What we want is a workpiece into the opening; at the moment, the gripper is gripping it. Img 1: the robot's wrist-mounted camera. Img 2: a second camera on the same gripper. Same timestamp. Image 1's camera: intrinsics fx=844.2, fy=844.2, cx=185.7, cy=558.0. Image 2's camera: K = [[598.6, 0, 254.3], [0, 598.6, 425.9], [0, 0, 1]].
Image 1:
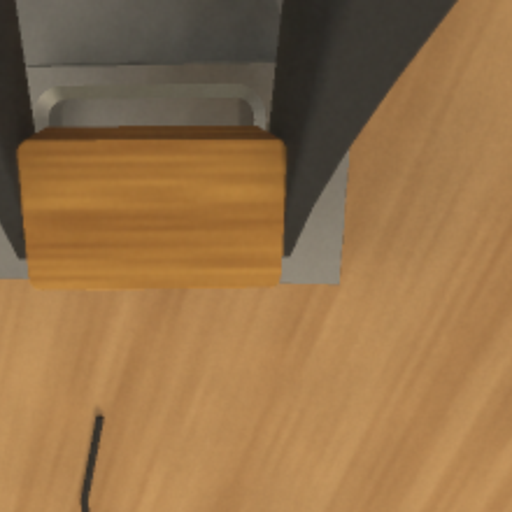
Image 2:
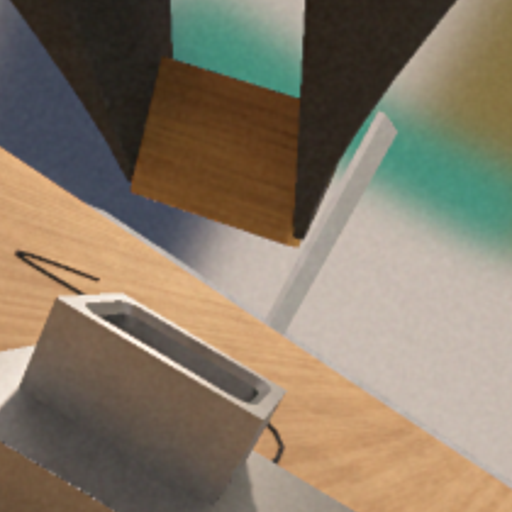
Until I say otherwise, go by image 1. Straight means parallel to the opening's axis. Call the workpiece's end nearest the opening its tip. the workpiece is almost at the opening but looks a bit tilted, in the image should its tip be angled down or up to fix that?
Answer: its tip should be angled up.
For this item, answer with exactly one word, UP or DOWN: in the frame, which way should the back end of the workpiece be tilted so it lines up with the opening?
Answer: DOWN
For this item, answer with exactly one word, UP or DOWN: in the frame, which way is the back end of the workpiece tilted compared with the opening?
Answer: UP
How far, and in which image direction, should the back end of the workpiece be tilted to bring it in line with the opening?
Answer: 10° to the left
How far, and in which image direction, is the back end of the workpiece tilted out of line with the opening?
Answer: 10° to the right
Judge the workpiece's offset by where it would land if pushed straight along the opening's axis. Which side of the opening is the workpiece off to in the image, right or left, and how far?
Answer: Right, 5.2 mm
